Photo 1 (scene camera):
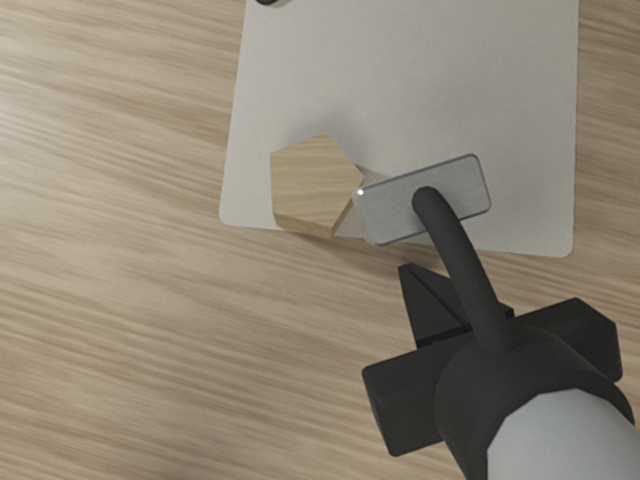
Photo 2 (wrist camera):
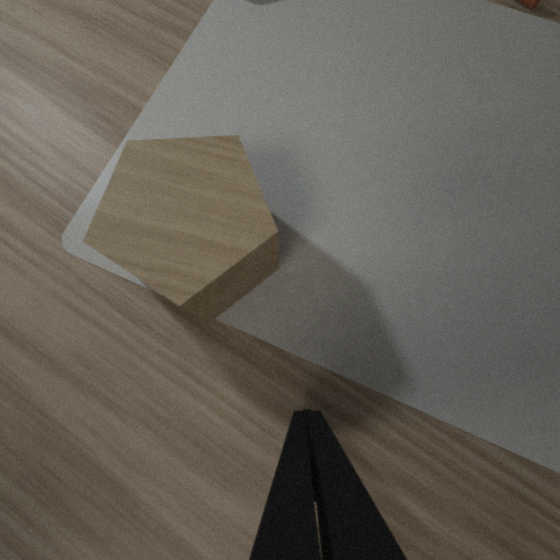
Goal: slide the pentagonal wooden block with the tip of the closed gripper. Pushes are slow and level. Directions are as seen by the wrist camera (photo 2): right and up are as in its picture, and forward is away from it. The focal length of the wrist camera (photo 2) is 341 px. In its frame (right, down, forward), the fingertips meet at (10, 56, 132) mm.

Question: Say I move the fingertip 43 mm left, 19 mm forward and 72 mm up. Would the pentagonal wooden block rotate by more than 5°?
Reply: No.
